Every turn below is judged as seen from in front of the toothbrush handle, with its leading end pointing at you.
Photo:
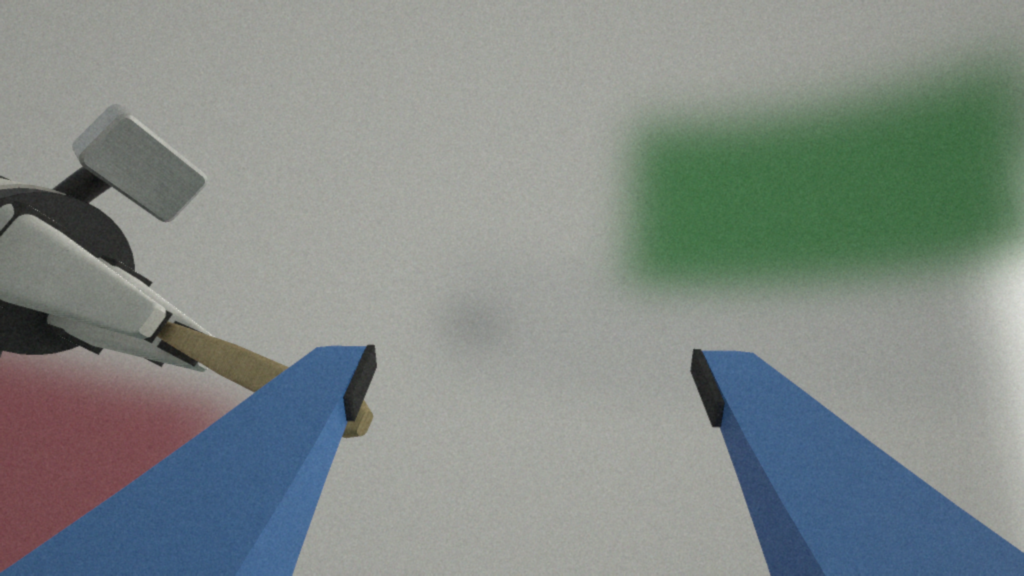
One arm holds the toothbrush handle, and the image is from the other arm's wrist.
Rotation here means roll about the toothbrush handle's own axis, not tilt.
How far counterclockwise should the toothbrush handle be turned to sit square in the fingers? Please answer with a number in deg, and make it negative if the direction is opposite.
-7
